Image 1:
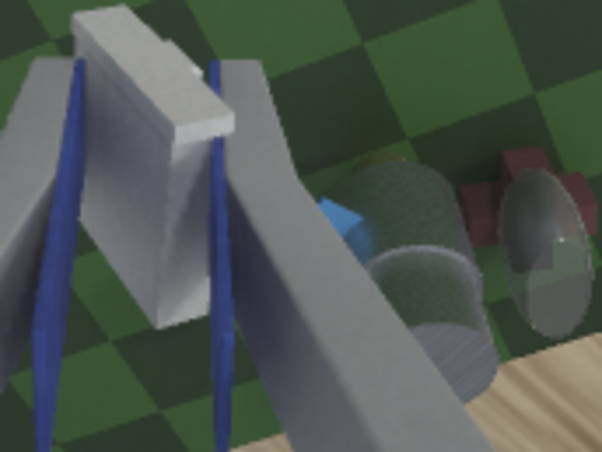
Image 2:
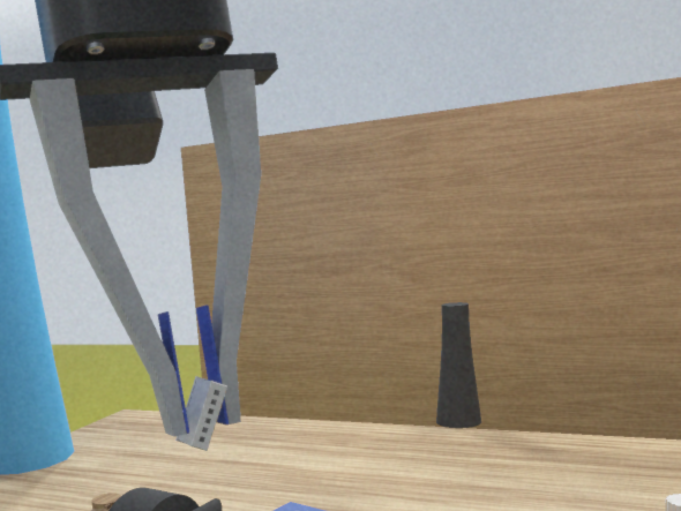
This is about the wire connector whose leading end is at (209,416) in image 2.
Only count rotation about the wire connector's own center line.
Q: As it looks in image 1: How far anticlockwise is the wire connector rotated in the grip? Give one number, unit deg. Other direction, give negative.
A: +28

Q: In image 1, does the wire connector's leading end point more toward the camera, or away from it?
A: away
